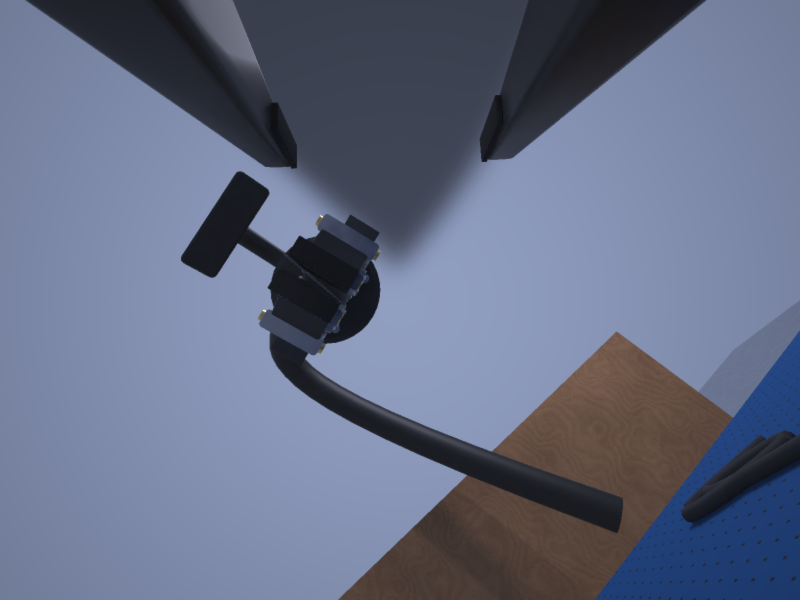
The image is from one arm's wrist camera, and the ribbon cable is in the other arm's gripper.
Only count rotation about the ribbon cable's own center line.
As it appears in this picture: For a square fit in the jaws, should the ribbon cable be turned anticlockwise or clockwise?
Anticlockwise
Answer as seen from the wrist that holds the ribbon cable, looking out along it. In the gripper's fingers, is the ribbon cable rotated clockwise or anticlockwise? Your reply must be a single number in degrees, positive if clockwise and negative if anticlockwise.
-10
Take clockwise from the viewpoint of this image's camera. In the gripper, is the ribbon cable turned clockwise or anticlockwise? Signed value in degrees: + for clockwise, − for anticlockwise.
10
